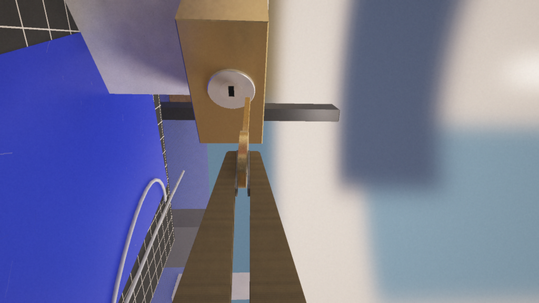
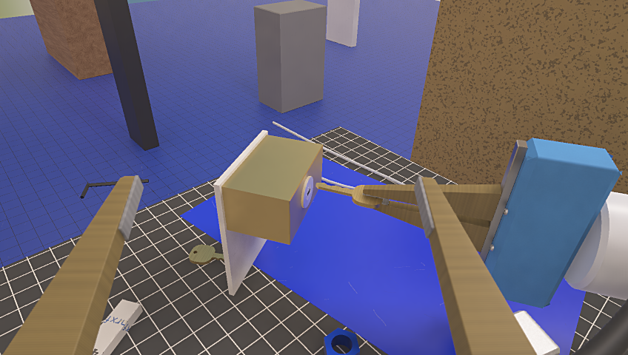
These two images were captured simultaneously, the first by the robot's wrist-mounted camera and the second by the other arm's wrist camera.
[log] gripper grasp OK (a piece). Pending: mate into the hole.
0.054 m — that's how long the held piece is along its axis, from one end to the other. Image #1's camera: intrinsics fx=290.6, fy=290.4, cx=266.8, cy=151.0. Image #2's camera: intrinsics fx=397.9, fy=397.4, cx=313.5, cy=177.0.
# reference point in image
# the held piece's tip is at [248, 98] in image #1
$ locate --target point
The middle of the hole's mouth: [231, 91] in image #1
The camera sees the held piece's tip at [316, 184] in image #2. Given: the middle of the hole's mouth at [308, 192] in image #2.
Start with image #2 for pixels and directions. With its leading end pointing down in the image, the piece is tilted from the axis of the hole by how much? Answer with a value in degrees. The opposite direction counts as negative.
-1.7
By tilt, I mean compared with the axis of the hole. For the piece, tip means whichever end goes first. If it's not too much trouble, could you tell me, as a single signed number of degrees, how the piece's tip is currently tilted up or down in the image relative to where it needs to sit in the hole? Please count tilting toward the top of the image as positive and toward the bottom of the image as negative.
+1.7°
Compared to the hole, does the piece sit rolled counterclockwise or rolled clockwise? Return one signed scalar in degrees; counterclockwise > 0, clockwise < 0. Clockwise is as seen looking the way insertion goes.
0.0
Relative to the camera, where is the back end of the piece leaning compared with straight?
Away from the camera
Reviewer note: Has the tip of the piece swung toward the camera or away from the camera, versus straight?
The tip has swung 1.7° toward the camera.
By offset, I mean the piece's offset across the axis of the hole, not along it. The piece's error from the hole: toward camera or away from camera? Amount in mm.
Toward camera, 6 mm.
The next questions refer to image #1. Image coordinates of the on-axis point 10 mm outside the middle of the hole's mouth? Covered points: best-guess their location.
[230, 103]
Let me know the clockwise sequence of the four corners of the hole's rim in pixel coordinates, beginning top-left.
[228, 85], [233, 85], [234, 96], [228, 96]
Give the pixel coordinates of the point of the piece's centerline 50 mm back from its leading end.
[242, 173]
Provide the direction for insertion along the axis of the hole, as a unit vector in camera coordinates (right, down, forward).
[-0.03, -0.77, 0.63]
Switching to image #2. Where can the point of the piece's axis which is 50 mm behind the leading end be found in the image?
[377, 198]
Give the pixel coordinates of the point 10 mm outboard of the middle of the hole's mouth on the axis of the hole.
[320, 194]
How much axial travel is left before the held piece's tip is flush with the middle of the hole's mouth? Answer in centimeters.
0.6 cm
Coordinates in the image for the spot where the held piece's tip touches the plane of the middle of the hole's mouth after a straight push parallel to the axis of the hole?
[308, 183]
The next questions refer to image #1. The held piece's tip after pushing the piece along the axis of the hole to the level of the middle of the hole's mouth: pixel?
[248, 91]
